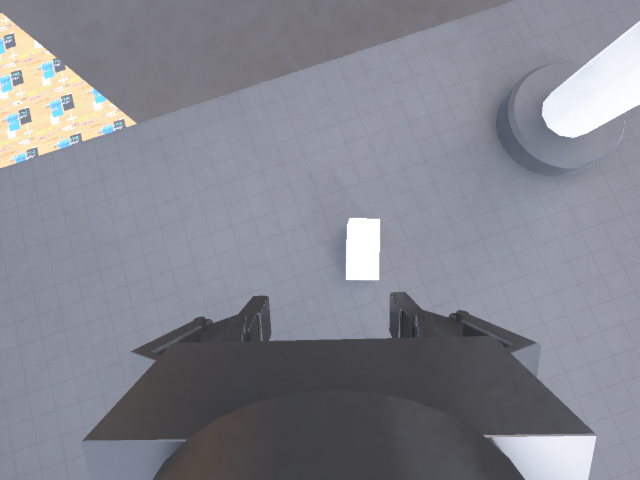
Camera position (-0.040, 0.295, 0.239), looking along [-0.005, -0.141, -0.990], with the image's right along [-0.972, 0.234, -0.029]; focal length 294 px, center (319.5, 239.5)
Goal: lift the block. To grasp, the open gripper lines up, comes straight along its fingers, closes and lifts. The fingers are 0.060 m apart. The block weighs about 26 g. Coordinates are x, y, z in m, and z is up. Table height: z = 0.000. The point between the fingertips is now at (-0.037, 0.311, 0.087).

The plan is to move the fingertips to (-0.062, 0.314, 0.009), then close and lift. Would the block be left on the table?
Yes.

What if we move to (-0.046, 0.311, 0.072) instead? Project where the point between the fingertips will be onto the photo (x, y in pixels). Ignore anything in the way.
(345, 306)

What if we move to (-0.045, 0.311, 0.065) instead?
(342, 306)

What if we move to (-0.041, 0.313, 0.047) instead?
(336, 308)

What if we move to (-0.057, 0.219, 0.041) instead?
(325, 169)

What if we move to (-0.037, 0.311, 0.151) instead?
(330, 337)

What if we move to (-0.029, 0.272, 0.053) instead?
(302, 249)

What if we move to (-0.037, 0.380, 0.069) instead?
(360, 438)

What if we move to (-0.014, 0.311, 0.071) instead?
(289, 320)
